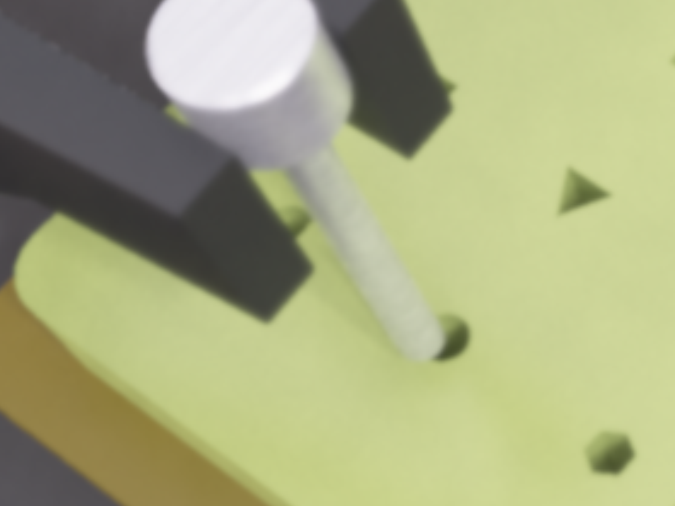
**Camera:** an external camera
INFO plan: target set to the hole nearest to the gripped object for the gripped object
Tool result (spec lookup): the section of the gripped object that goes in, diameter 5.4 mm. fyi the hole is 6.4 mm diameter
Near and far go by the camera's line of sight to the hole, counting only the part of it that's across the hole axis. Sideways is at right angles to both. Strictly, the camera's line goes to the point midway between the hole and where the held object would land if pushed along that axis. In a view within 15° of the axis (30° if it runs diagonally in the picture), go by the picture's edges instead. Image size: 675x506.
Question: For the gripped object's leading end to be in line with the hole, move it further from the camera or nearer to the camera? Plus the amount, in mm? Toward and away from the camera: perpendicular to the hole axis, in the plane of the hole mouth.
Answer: 1.5 mm further
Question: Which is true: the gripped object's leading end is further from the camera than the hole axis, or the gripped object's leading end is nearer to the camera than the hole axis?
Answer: Nearer
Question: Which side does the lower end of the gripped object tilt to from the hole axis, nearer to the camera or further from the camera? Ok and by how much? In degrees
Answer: 0.6° further
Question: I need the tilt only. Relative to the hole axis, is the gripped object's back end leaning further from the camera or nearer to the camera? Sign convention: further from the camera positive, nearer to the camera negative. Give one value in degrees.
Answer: -0.6
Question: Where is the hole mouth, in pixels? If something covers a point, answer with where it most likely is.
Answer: (443, 337)
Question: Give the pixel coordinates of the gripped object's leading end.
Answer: (420, 339)
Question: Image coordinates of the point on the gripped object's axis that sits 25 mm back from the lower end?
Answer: (346, 221)
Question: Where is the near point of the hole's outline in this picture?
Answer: (455, 358)
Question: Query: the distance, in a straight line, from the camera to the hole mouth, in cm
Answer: 20.3 cm
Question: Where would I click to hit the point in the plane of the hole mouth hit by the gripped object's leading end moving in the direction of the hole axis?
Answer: (430, 356)
